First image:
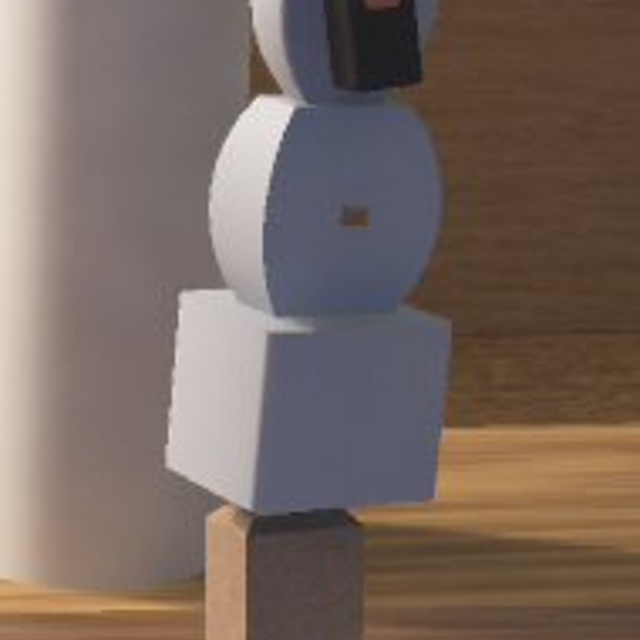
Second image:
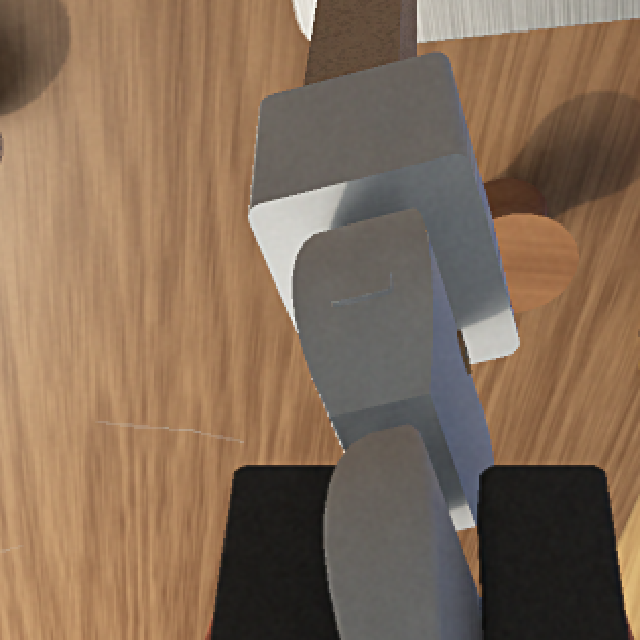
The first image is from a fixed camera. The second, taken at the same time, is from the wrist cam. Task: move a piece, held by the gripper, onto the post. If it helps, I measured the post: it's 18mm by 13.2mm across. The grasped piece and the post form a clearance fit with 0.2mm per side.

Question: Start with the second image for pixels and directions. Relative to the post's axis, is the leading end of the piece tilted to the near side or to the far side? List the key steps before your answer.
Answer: If it were straight, the piece would be seen about 36° from end-on
It's seen about 32° from end-on
Its back end leans 36 - 32 = 4° to the near side, so its leading end points to the far side
Final answer: far side
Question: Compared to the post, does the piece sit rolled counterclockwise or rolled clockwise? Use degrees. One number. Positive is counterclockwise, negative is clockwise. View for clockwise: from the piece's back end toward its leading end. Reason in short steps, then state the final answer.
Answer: Across its leading end, its midline runs from (292, 191) to (472, 145)
Matched to the post, that would run from (289, 182) to (474, 155)
So it's rolled about 7° counterclockwise
Final answer: +7
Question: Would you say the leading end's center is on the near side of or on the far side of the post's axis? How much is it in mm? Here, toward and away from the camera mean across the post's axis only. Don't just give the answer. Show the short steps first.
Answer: The second image: leading end at (381, 168), post at (359, 158)
The first image: leading end at (299, 483), post at (284, 506)
Let g be the gap along the axis, d the offset away from the second image's camera, and s the offset to the right in the second image
s ≈ 3.1 mm
In the second image it looks 1.1 mm out along the axis: 0.59 g + 0.81 d - 0.01 s = 1.1
In the first image it looks 3.2 mm out along the axis: 0.97 g - 0.05 d - 0.22 s = 3.2
Solving: g = 3.9 mm, d = -1.5 mm
Final answer: near side, 1.5 mm
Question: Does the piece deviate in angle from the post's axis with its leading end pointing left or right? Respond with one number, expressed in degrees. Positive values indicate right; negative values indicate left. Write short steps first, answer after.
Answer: Leading end at (381, 168)
50 mm back along its center line: (404, 447)
If it were straight, that would be at (367, 473)
The difference has a component of 34.4 px right
At about 10.36 px/mm, that's 34.4 / 10.36 = 3.3 mm
Its back end leans asin(3.3 / 50) = 4° that way, so its leading end points left
Final answer: -4
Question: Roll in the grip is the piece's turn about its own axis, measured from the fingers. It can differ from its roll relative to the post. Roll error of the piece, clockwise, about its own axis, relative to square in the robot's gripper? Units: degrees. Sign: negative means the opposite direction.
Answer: -14
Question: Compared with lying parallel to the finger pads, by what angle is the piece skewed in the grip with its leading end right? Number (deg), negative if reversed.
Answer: -4
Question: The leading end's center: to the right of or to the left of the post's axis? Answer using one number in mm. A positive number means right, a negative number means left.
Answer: +3.1
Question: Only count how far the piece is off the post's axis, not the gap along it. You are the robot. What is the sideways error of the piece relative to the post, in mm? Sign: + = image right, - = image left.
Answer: +3.1 mm
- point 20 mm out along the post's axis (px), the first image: (284, 364)
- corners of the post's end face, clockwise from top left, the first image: (224, 504), (314, 495), (344, 508), (252, 518)
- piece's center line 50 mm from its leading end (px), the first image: (333, 125)
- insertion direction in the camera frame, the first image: [0.00, 0.99, 0.12]
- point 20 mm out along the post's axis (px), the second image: (352, 254)
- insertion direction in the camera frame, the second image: [0.00, -0.63, 0.78]
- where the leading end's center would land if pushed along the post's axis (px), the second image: (382, 151)
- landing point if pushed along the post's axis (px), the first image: (299, 511)
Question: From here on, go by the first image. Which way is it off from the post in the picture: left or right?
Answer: Right
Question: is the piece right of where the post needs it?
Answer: yes
